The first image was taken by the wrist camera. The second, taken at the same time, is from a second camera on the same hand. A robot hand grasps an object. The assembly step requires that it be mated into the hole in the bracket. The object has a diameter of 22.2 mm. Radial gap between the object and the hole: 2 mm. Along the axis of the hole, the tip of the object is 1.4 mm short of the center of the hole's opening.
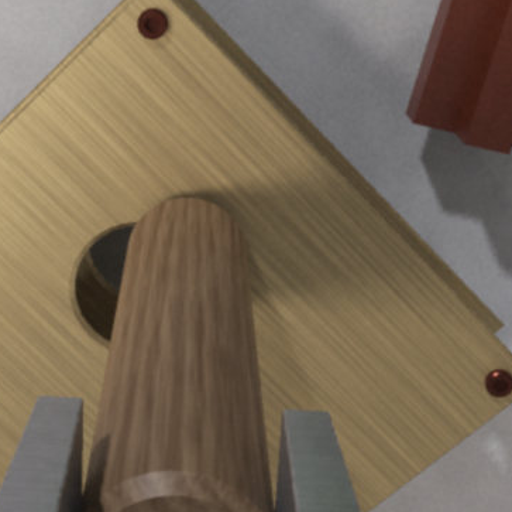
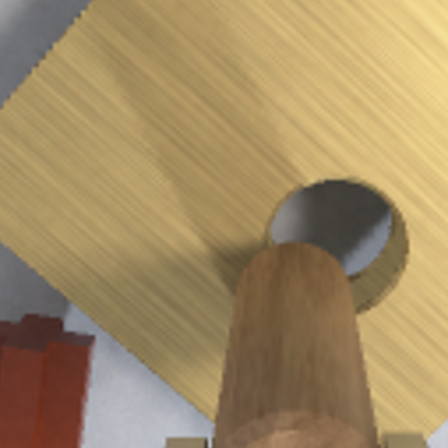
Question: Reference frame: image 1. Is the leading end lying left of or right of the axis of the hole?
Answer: Right
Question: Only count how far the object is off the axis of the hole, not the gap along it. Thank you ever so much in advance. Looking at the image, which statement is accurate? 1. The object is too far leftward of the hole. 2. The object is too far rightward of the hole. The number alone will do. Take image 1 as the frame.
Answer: 2
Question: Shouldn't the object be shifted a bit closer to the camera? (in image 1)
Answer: No
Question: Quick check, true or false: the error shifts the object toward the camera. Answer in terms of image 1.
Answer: True
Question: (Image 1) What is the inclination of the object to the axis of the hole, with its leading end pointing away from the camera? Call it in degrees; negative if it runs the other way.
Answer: 0
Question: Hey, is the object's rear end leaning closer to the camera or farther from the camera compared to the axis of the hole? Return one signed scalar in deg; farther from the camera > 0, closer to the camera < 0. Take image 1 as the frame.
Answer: 0
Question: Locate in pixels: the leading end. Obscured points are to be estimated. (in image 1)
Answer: (186, 251)
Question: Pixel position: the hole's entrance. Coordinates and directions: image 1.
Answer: (141, 291)
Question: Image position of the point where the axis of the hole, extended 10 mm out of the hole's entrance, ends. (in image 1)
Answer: (138, 311)
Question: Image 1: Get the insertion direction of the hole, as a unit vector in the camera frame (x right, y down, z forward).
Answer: [0.08, -0.31, 0.95]
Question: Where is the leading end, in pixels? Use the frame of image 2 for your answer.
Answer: (293, 296)
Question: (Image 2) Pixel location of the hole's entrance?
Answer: (335, 247)
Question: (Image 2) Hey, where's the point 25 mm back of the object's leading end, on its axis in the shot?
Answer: (294, 331)
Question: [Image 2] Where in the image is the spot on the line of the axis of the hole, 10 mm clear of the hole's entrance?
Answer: (338, 258)
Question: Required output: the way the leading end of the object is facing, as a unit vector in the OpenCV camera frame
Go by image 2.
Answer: [0.00, -0.31, 0.95]
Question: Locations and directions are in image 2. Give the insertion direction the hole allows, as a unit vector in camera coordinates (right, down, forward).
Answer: [0.00, -0.31, 0.95]
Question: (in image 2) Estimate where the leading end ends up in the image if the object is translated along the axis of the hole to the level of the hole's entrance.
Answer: (293, 294)
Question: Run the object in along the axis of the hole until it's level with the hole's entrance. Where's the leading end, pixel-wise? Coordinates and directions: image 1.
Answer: (186, 248)
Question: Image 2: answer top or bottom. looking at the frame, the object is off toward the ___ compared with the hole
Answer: bottom
